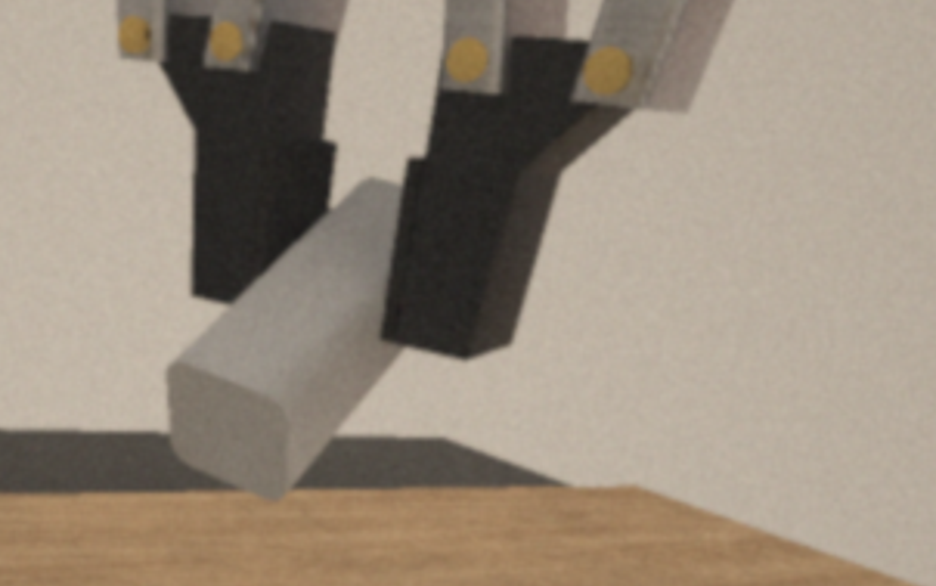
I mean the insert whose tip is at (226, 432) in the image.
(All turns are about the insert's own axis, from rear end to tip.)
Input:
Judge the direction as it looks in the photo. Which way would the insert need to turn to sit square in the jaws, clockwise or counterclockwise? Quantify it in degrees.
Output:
9° counterclockwise

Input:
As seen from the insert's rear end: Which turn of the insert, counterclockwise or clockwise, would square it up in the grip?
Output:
Clockwise

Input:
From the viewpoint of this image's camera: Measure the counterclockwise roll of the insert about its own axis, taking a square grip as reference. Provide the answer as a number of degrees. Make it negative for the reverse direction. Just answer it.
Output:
-9
